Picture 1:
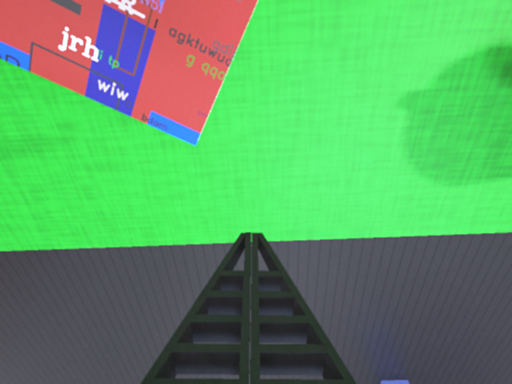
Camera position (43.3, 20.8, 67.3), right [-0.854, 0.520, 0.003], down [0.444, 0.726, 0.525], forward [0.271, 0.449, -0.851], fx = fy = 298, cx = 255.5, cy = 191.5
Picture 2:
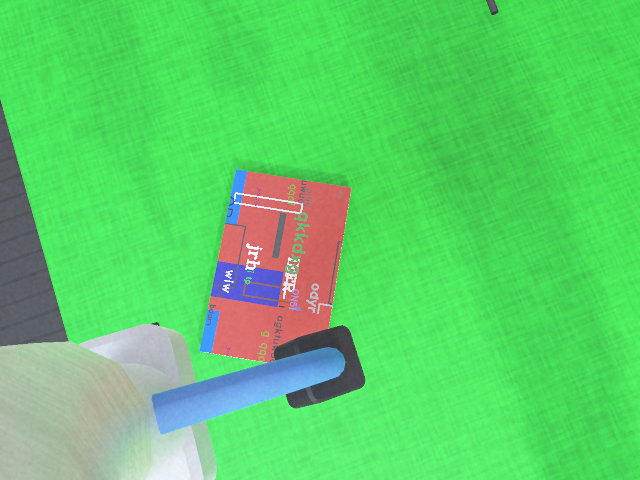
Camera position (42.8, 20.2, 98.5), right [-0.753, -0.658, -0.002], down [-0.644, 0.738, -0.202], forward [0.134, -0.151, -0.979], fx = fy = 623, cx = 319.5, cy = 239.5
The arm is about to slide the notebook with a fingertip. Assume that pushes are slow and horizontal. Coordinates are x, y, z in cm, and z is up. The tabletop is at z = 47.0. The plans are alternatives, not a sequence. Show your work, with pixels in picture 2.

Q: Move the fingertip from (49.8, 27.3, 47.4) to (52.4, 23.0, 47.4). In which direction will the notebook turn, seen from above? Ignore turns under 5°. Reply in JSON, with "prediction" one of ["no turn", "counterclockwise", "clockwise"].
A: Center of mass: (277, 268)
Path: (197, 378) to (209, 316)
Looking along the push, its line passes 4.8 cm left of the center of mass.
Pushing on the left turns it clockwise.
Answer: {"prediction": "clockwise"}

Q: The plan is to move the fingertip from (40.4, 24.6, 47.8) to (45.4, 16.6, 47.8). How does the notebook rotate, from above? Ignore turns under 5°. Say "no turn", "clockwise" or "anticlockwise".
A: Center of mass: (277, 268)
Path: (306, 433) to (326, 313)
Looking along the push, its line passes 4.5 cm right of the center of mass.
Pushing on the right turns it counterclockwise.
Answer: anticlockwise

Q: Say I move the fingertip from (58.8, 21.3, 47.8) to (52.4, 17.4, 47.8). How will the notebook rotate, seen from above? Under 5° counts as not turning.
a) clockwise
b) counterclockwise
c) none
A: Center of mass: (277, 268)
Path: (166, 250) to (256, 264)
The line of the push goes through the center of mass.
That leaves almost no lever to turn it.
Answer: c

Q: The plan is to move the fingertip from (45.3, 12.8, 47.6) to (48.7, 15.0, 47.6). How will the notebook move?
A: Center of mass: (277, 268)
Path: (357, 279) to (308, 272)
The line of the push goes through the center of mass.
That leaves almost no lever to turn it.
Answer: It slides along with almost no turn.
